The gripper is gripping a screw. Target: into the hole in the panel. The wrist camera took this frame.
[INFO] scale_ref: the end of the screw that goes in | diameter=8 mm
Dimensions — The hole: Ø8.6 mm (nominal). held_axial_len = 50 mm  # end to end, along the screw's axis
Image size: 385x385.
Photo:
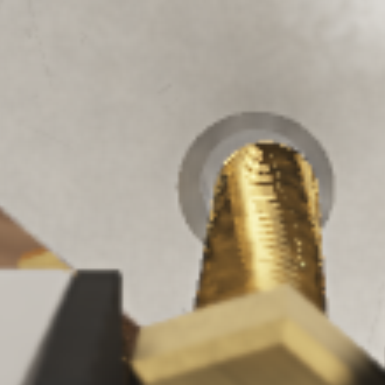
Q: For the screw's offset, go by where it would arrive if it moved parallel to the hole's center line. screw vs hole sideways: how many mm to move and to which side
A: 0.8 mm, left
